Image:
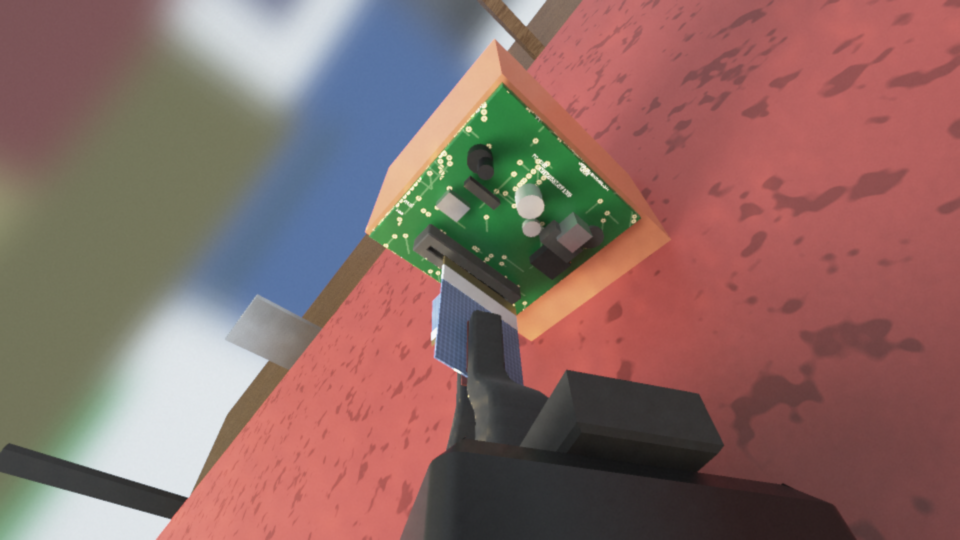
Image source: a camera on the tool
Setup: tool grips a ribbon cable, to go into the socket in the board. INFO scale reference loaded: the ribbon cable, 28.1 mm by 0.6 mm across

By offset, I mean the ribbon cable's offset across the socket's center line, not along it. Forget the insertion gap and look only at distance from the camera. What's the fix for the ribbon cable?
Move it toward the camera.

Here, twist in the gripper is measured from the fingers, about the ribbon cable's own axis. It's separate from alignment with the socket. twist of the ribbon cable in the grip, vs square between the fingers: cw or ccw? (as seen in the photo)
cw

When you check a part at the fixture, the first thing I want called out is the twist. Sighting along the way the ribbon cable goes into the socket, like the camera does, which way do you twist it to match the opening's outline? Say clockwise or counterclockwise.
counterclockwise

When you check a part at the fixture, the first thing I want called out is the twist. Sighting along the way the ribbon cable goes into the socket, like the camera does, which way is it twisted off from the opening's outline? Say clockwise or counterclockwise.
clockwise

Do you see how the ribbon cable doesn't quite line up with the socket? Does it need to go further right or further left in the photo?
It needs to go further left.
